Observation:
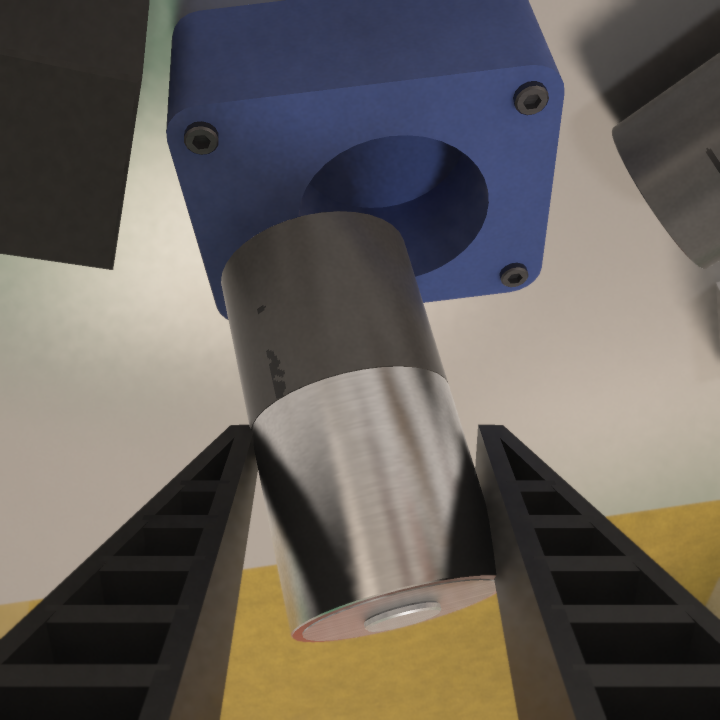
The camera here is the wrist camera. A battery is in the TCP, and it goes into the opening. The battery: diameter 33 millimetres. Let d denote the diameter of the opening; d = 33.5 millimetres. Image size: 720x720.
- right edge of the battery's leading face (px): (404, 245)
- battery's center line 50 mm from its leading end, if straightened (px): (338, 519)
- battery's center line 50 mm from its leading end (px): (383, 540)
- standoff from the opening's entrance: 5.1 mm
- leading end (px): (314, 267)
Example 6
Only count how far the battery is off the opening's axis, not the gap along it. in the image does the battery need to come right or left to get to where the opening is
right
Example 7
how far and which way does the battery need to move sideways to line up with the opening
15.2 mm right
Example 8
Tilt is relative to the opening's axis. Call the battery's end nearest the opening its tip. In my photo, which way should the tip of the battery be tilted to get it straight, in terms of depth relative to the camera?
Away from the camera
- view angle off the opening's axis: 42°
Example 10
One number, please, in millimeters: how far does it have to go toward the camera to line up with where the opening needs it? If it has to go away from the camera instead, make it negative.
+5.2 mm
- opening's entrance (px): (394, 214)
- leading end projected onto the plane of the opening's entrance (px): (312, 247)
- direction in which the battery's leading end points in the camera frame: [-0.23, -0.87, 0.43]
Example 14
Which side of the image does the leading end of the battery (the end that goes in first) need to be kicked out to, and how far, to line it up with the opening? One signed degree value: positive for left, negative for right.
-7°
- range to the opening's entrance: 15.6 cm
